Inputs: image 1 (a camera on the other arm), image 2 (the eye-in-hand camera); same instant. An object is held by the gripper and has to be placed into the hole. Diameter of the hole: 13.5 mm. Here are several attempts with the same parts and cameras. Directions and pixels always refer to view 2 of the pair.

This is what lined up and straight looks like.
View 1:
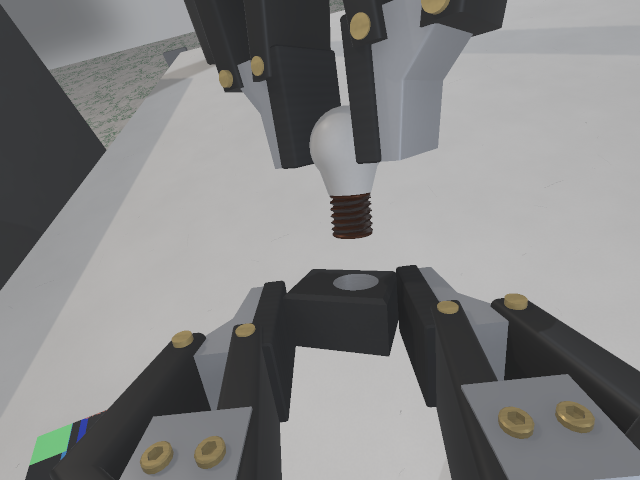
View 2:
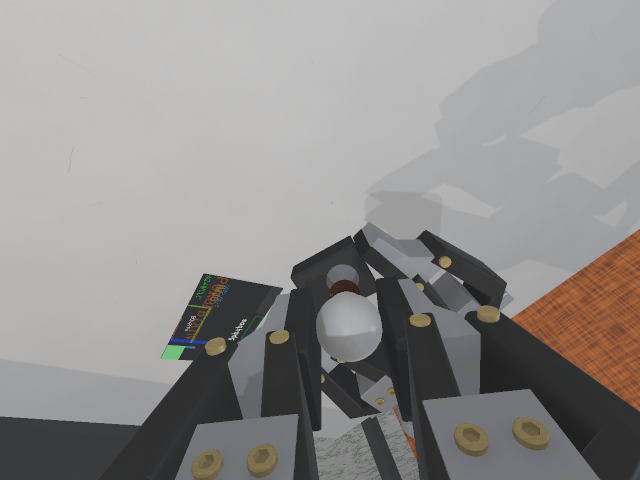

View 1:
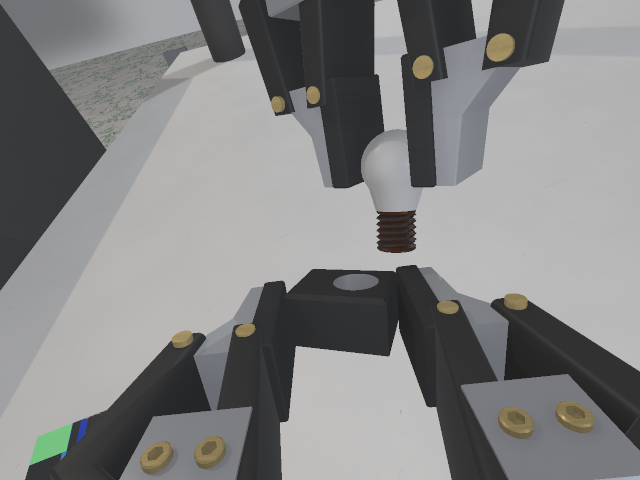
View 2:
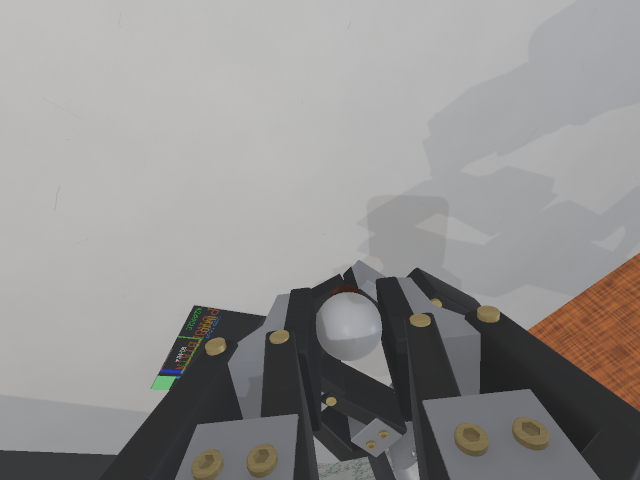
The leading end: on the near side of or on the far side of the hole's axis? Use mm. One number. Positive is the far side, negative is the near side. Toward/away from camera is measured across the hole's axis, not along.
-12.7
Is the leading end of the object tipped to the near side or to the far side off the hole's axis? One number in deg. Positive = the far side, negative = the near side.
3.4
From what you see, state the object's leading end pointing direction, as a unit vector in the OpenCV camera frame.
[0.03, -0.16, 0.99]

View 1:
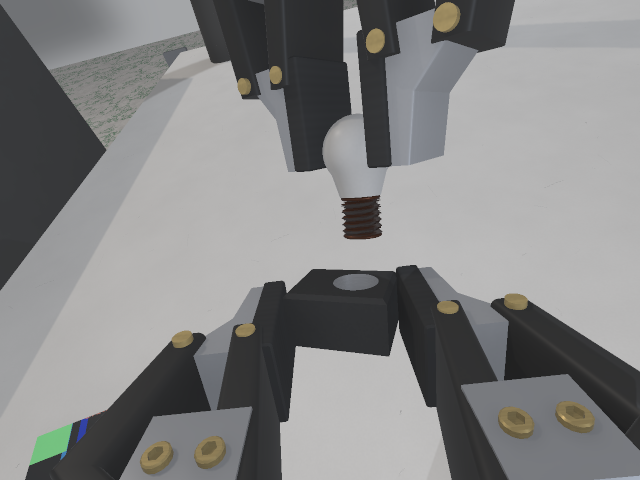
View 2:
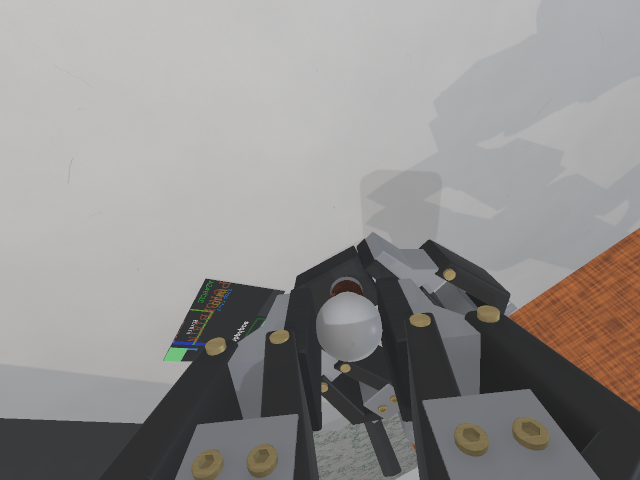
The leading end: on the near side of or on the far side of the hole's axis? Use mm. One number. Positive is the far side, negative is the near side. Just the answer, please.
-5.1
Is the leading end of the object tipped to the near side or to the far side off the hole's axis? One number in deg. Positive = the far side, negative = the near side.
2.6
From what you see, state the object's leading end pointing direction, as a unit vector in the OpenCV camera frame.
[0.05, -0.24, 0.97]

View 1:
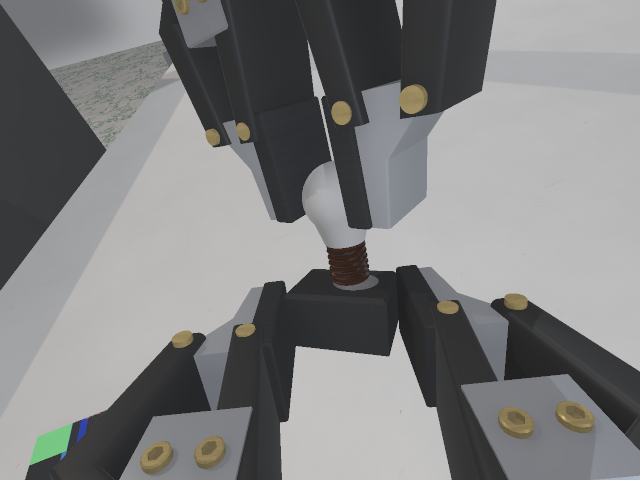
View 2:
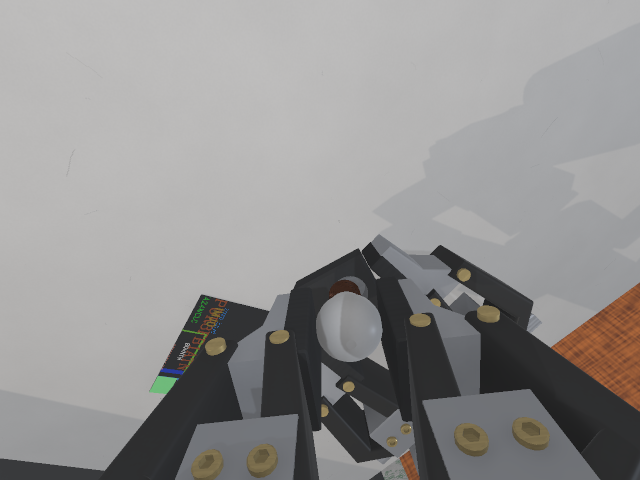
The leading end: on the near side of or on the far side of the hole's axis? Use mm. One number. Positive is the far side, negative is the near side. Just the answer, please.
-0.6
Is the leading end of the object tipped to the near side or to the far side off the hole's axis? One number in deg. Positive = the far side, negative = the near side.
-7.8
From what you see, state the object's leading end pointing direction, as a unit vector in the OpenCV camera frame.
[0.02, -0.25, 0.97]

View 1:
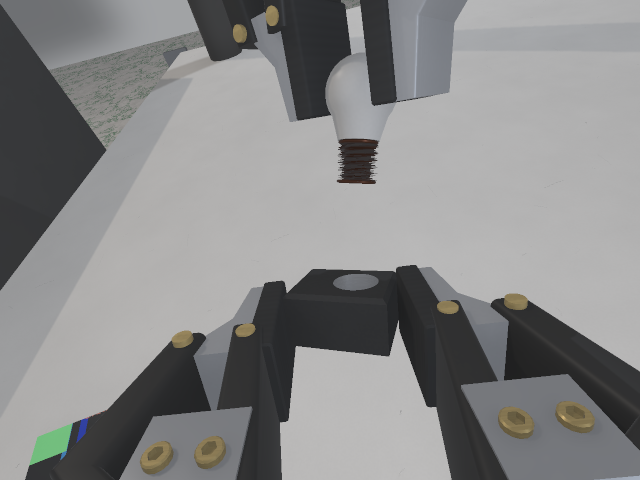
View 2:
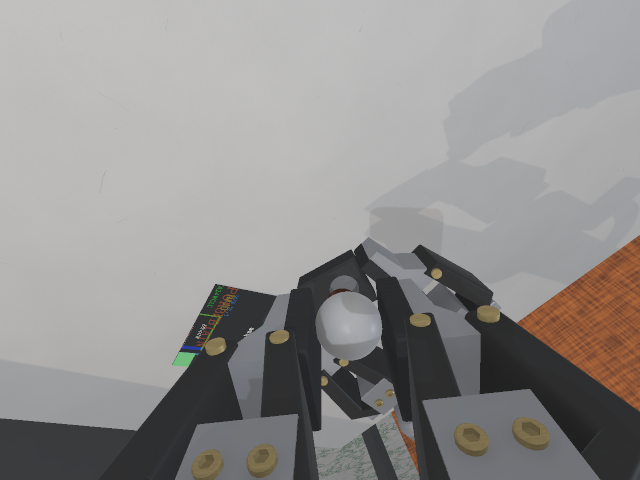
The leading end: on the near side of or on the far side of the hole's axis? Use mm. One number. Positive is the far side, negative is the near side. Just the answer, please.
-5.6
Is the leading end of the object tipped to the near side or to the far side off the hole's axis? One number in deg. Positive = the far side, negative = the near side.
7.2
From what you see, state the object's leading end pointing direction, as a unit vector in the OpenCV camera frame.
[-0.02, -0.08, 1.00]
